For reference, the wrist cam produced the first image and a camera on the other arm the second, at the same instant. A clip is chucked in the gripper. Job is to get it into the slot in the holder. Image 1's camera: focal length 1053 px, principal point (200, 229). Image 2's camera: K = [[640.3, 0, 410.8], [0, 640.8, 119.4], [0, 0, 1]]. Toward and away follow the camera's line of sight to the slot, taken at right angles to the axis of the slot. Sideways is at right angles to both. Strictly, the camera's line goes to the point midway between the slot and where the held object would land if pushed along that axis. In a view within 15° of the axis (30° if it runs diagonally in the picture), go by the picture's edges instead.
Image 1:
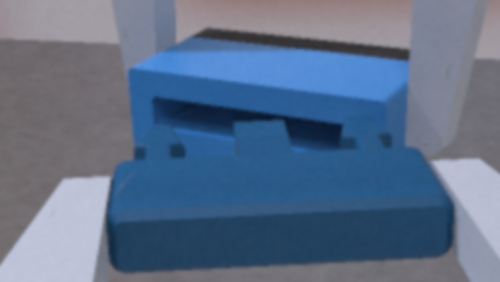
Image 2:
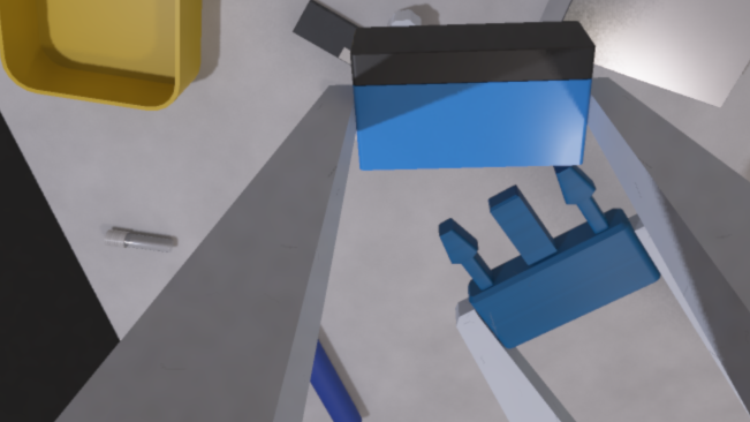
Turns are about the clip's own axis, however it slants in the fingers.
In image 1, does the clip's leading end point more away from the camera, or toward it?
Away
